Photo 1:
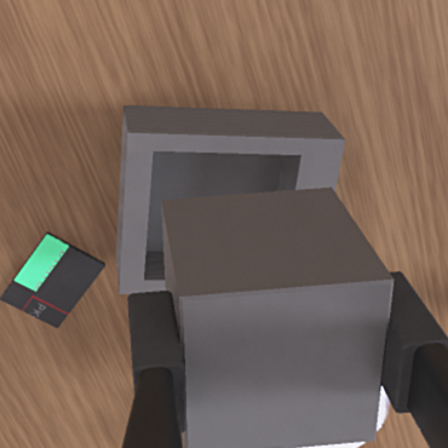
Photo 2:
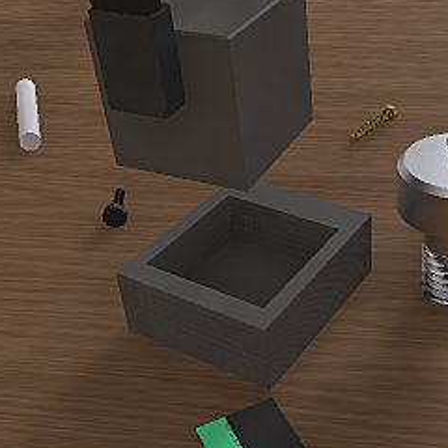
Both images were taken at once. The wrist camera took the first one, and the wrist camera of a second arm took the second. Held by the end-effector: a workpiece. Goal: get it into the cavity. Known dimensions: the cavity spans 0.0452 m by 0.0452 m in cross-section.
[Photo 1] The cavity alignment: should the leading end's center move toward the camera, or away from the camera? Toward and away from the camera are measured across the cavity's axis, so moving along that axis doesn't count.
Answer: away
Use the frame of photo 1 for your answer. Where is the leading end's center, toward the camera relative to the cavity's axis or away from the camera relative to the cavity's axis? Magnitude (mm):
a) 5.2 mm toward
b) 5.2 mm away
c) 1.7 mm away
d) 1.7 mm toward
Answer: a
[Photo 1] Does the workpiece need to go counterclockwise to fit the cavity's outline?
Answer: No
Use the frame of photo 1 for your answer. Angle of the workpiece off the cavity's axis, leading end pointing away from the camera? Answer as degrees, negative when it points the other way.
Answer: 1
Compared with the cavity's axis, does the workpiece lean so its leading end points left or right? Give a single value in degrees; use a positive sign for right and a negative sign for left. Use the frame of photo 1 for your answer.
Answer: 1
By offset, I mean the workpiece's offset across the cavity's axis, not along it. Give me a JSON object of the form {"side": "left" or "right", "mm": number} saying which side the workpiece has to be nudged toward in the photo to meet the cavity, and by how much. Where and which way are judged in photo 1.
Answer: {"side": "left", "mm": 2.4}
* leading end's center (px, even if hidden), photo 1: (245, 265)
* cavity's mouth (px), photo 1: (220, 219)
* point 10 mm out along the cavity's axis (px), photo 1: (225, 235)
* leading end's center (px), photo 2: (218, 143)
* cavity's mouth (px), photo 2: (244, 246)
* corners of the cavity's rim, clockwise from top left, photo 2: (145, 264), (228, 195), (339, 229), (263, 308)
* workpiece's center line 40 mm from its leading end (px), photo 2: (200, 15)
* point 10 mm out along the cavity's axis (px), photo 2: (241, 220)
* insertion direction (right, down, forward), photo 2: [0.04, 0.82, 0.57]
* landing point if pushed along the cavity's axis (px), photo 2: (230, 241)
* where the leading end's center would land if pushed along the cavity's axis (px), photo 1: (222, 203)
